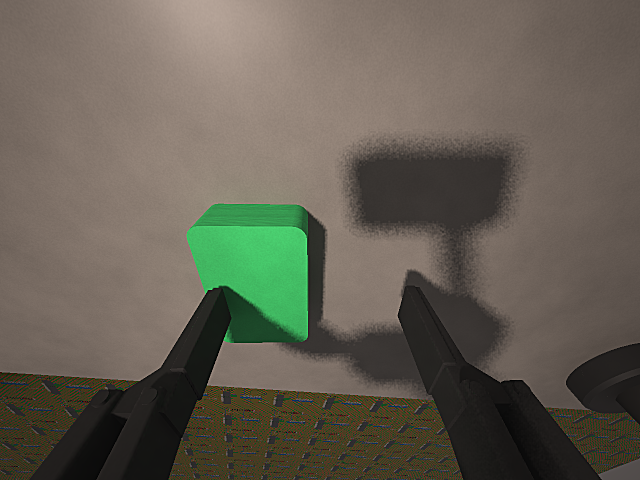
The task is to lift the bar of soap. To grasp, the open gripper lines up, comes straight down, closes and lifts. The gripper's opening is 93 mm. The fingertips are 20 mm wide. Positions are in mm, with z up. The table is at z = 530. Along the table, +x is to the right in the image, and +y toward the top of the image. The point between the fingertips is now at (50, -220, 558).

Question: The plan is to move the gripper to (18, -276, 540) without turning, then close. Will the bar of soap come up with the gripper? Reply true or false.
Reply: false

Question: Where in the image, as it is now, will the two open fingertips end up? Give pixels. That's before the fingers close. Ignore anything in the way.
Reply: (207, 339) and (335, 337)

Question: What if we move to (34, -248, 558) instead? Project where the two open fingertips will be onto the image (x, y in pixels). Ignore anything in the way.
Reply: (211, 337) and (366, 334)

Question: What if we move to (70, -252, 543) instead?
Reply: (275, 320) and (414, 318)
